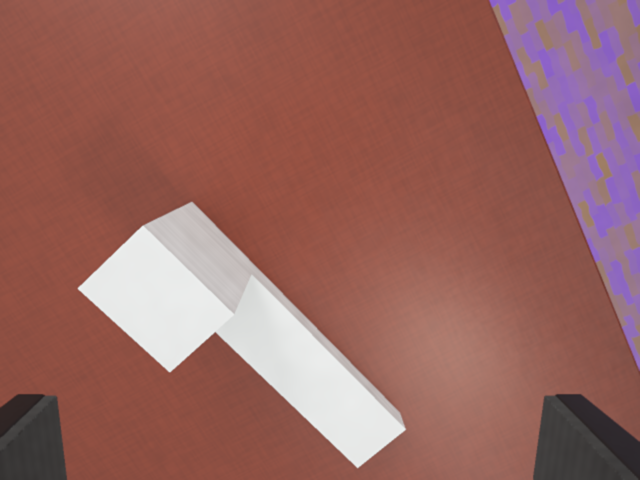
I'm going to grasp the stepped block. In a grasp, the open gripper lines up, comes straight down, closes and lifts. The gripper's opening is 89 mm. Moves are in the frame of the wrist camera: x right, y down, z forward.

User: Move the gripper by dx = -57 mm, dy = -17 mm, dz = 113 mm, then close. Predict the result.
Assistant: It's held firmly, and lifts cleanly.
